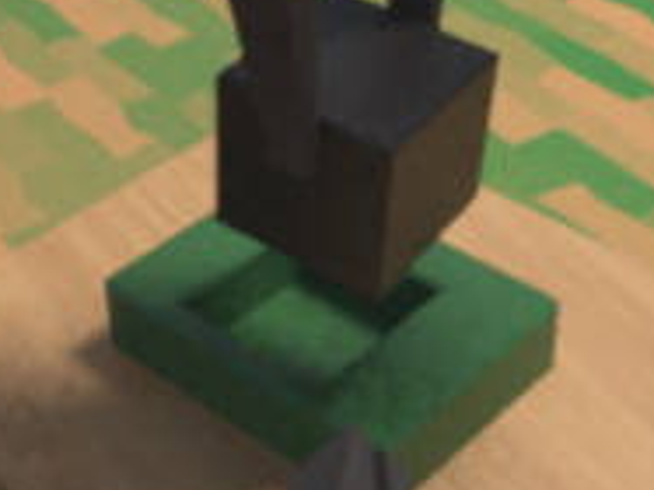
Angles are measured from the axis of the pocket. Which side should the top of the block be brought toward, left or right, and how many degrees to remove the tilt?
Left, 4.1°
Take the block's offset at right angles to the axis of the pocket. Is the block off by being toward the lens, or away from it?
Toward the lens, 7.2 mm.
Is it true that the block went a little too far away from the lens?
No
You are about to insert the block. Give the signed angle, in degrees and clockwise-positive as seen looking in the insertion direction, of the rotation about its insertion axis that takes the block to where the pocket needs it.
+8.2°
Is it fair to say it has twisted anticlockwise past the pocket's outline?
Yes
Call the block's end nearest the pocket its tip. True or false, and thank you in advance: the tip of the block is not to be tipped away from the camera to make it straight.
True
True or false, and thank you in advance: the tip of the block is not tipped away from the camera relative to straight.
False
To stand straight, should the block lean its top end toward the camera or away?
away
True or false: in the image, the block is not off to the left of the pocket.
True
